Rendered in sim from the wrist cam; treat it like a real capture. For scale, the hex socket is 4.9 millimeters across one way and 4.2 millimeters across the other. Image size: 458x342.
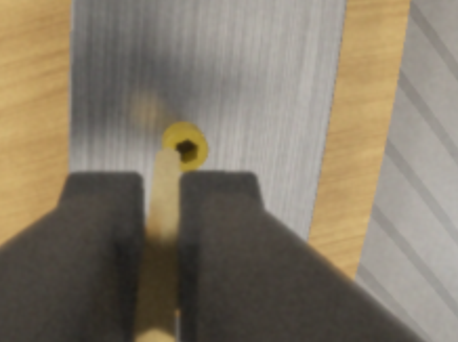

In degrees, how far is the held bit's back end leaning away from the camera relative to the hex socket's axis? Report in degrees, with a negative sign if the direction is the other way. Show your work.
Tip at (168, 158)
30 mm back along its center line: (162, 244)
If it were straight, that would be at (187, 235)
The difference has a component of 1.4 px further from the camera
At about 7.41 px/mm, that's 1.4 / 7.41 = 0.2 mm
Its back end leans asin(0.2 / 30) = 0° that way
Answer: 0

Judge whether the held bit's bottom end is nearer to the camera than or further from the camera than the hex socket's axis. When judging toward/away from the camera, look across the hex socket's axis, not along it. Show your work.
Tip at (168, 158), hex socket at (186, 151)
Gap along the axis ≈ 5.9 mm
Pushed straight in, it lands at (165, 148)
Its miss has a component of 8.5 px nearer to the camera
Scale that way ≈ 5.24 px/mm
Offset = 8.5 / 5.24 = 1.6 mm
Answer: nearer

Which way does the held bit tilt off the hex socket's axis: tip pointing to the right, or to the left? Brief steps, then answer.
Tip at (168, 158)
30 mm back along its center line: (162, 244)
If it were straight, that would be at (187, 235)
The difference has a component of 26.9 px to the left
At about 8.29 px/mm, that's 26.9 / 8.29 = 3.2 mm
Its back end leans asin(3.2 / 30) = 6° that way, so its tip points to the right
Answer: right
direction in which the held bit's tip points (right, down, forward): [0.00, -0.53, 0.85]
